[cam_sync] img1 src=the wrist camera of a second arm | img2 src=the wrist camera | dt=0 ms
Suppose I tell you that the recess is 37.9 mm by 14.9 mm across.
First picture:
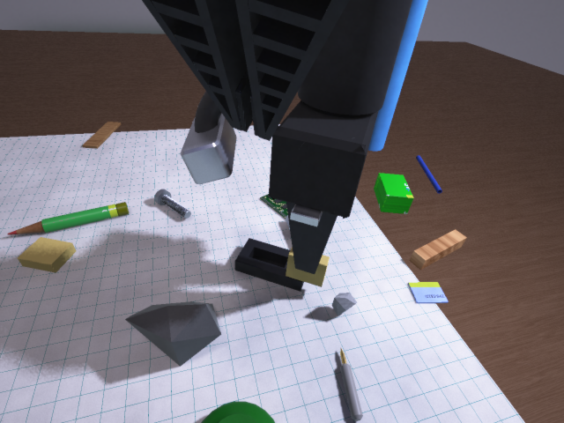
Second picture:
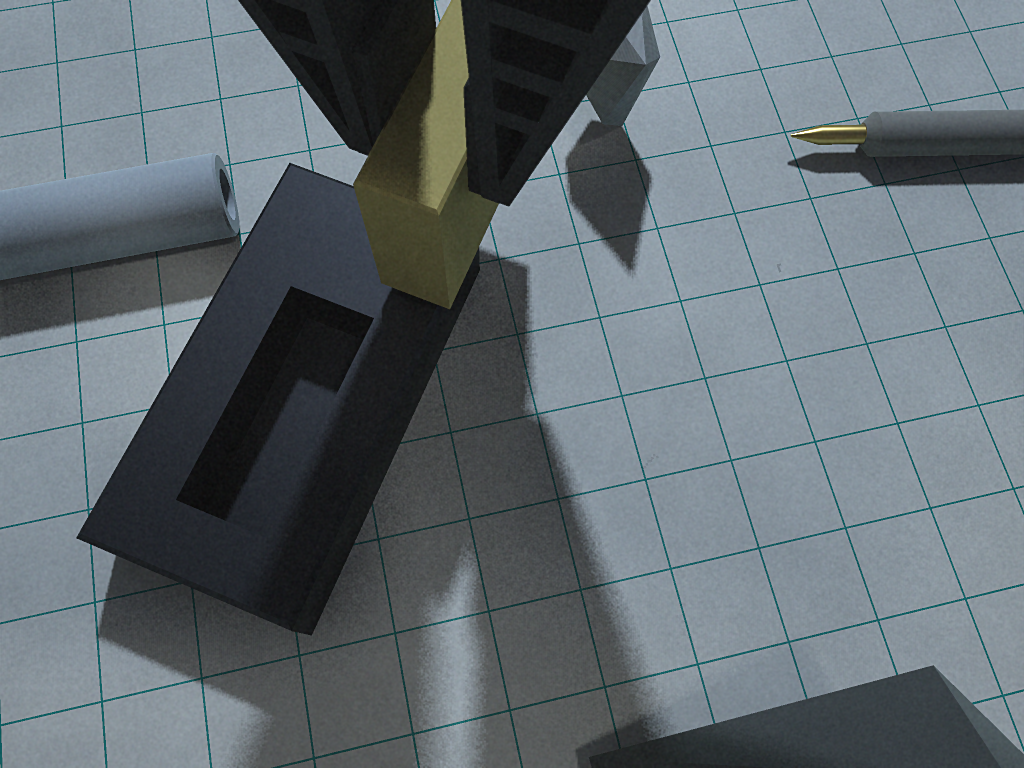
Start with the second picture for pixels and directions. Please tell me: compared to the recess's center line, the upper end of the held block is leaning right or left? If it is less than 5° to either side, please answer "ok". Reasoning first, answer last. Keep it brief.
Leading end at (458, 208)
20 mm back along its center line: (453, 135)
If it were straight, that would be at (453, 135)
The difference has a component of 0.0 px right
At about 6.91 px/mm, that's 0.0 / 6.91 = 0.0 mm
Its upper end leans asin(0.0 / 20) = 0° that way
So: ok
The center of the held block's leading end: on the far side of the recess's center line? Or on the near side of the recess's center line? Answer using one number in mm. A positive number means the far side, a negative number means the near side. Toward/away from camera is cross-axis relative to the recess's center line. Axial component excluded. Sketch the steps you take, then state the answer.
The second picture: leading end at (458, 208), recess at (278, 405)
The first picture: leading end at (305, 277), recess at (268, 257)
Let g be the gap along the axis, d the offset away from the second picture's camera, and s the offset to the right in the second picture
s ≈ 36.8 mm
In the second picture it looks 8.4 mm out along the axis: 0.38 g + 0.87 d - 0.33 s = 8.4
In the first picture it looks -16.2 mm out along the axis: 0.68 g + 0.3 d - 0.67 s = -16.2
Solving: g = 2.5 mm, d = 22.5 mm
So: 22.5
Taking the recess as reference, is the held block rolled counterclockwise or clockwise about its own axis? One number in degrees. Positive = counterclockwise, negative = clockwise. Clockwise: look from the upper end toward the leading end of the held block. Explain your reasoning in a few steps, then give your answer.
Across its leading end, its midline runs from (428, 197) to (489, 219)
Matched to the recess, that would run from (428, 197) to (489, 219)
So it's rolled about 0°
So: 0
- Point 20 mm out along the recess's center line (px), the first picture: (269, 243)
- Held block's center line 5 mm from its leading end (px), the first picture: (305, 273)
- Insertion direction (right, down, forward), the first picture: [-0.08, 0.77, 0.63]
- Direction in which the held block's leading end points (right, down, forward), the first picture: [-0.08, 0.77, 0.63]
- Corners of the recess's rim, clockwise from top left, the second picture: (290, 285), (374, 318), (265, 537), (175, 499)
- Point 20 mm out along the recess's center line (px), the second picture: (243, 360)
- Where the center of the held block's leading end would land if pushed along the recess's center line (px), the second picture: (459, 216)
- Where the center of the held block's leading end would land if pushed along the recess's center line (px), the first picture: (304, 278)
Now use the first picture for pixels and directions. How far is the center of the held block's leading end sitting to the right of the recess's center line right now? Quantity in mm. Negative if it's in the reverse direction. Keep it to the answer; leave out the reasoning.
37.5
